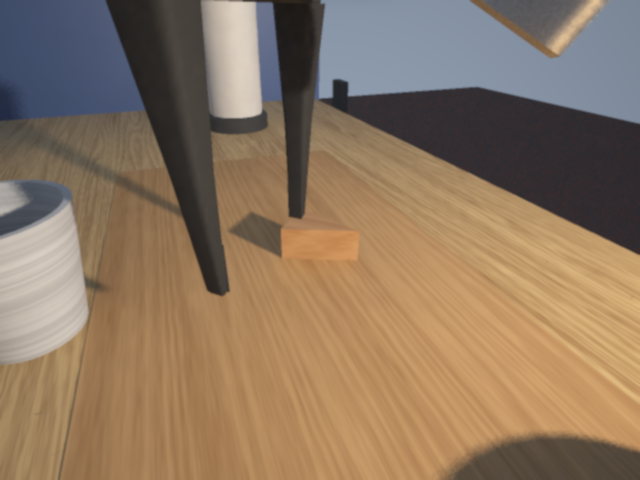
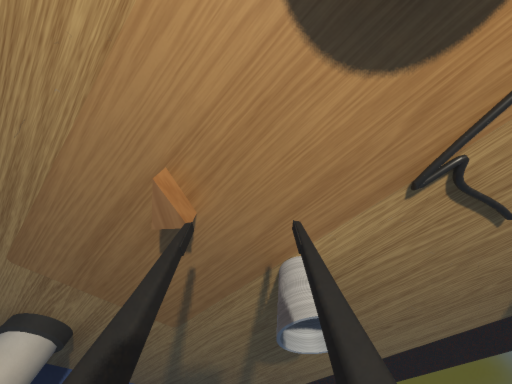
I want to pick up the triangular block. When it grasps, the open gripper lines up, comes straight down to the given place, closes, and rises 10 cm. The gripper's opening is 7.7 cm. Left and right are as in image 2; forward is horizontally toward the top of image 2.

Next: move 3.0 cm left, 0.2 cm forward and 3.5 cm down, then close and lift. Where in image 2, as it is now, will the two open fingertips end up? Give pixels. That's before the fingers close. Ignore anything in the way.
(171, 199) and (253, 198)

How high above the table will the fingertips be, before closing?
0.6 cm

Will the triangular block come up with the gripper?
No

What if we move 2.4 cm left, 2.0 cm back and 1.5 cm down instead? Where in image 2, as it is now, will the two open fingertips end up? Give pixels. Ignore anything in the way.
(175, 232) and (260, 231)
